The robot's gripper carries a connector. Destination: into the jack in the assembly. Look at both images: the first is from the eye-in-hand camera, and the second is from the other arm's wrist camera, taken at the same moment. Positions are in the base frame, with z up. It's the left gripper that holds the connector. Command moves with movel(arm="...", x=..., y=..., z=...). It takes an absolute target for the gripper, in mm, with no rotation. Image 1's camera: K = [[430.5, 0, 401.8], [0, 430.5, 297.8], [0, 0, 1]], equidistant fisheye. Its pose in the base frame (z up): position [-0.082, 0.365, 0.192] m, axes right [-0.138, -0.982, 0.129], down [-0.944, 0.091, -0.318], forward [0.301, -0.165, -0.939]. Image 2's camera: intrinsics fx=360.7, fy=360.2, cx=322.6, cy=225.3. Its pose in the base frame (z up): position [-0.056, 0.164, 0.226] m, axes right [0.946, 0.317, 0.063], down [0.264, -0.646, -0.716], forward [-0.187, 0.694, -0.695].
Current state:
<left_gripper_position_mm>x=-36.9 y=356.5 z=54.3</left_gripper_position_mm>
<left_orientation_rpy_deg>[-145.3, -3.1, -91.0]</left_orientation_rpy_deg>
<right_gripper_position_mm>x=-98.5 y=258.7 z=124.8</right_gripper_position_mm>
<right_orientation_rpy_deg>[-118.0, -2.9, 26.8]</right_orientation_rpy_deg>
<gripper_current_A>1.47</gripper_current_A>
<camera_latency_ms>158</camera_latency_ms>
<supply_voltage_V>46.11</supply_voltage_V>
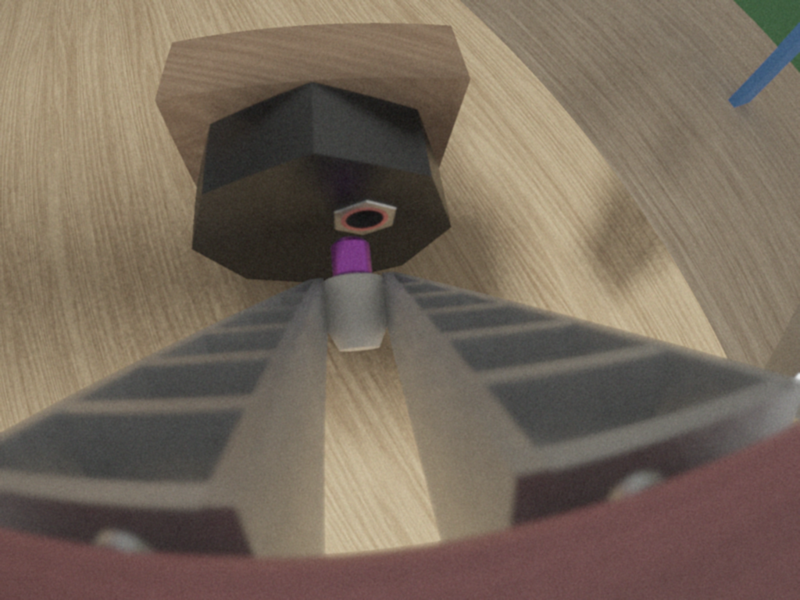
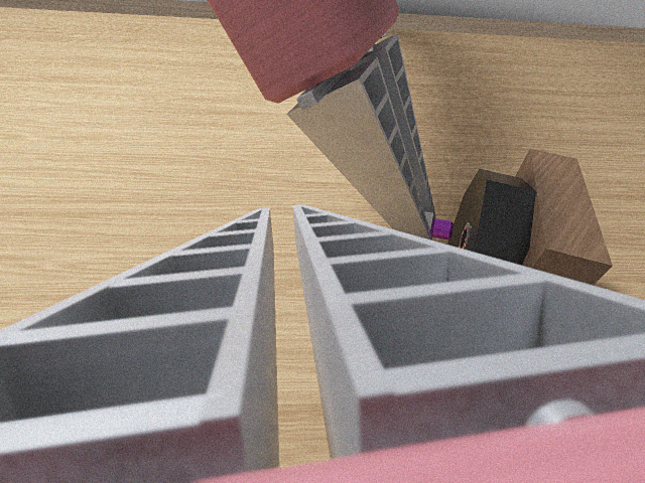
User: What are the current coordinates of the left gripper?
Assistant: x=-36.9 y=356.5 z=54.3
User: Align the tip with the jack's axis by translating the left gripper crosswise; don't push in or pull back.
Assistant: movel(arm="left", x=-36.9, y=350.7, z=55.4)
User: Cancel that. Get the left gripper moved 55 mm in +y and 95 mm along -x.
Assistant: movel(arm="left", x=-131.9, y=411.5, z=54.3)
